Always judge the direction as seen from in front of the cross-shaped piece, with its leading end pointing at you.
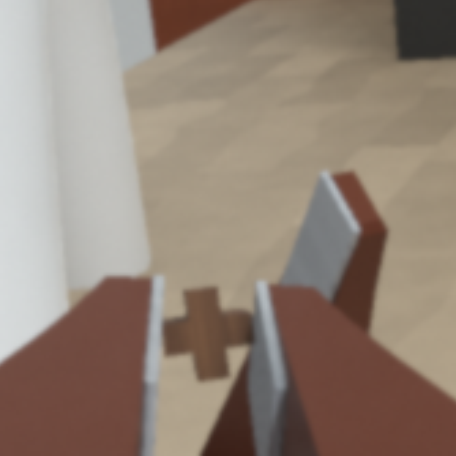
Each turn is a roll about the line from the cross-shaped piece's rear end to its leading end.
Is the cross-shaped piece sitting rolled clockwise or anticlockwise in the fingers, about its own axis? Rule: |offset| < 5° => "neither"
Clockwise
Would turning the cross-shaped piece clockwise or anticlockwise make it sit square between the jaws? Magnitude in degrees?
11° anticlockwise
